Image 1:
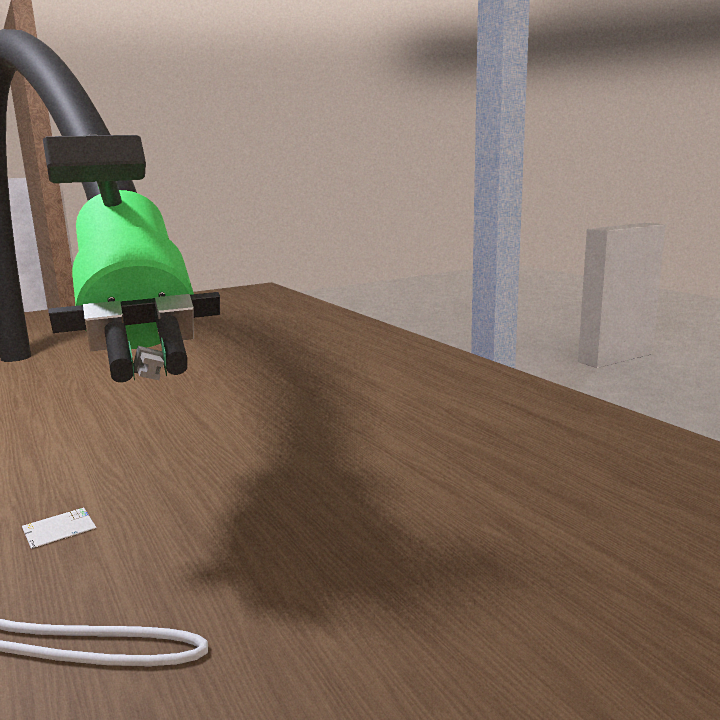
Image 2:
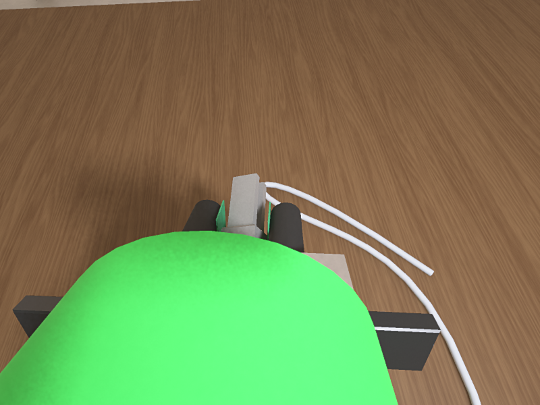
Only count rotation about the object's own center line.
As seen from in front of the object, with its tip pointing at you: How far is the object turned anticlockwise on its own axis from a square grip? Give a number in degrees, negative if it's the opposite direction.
-21
